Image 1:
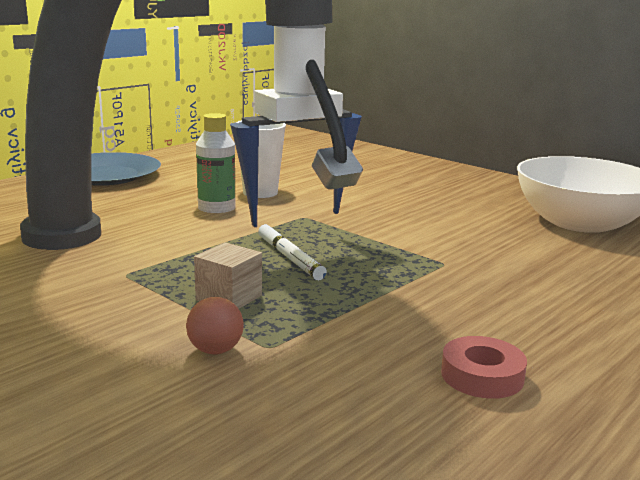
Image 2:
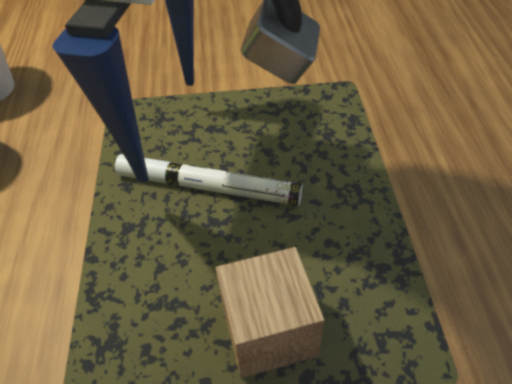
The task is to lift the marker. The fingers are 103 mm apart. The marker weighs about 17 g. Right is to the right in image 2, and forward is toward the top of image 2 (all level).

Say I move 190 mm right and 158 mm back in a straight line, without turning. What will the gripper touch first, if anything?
The wooden cube
